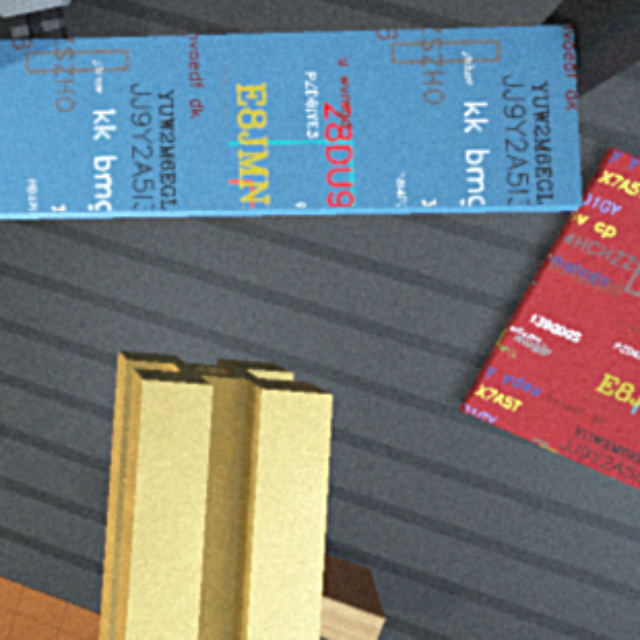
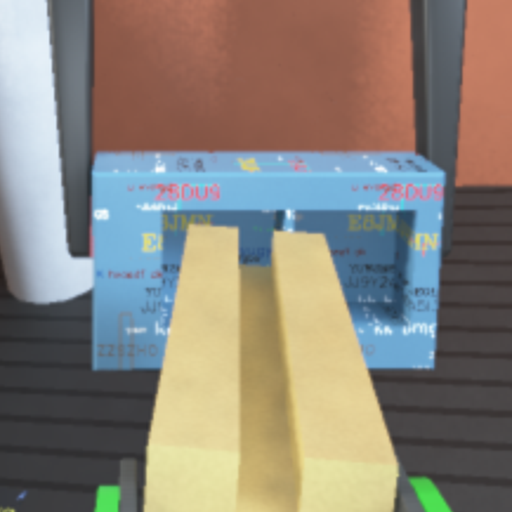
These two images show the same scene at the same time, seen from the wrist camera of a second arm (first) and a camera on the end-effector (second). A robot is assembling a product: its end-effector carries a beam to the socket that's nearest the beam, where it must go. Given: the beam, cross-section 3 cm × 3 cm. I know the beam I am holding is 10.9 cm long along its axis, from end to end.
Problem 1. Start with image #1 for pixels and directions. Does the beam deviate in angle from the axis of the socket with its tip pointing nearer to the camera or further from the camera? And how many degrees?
Further, 1°
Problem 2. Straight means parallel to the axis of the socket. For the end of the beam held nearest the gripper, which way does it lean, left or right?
left
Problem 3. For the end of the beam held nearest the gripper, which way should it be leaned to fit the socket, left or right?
right
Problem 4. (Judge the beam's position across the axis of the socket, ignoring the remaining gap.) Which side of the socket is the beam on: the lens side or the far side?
the lens side
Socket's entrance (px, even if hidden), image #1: (183, 214)
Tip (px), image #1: (215, 370)
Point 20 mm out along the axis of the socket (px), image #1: (186, 326)
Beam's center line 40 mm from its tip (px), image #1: (200, 603)
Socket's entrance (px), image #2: (222, 269)
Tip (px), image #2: (251, 293)
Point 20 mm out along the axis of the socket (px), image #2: (229, 294)
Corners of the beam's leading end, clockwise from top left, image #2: (189, 224), (323, 234), (312, 361), (180, 351)
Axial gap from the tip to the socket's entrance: 27.4 mm
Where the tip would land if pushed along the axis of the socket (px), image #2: (239, 259)
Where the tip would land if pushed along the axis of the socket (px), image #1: (210, 214)
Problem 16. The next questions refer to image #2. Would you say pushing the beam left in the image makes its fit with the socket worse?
No
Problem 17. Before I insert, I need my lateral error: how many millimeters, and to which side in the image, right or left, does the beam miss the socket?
4.9 mm, right
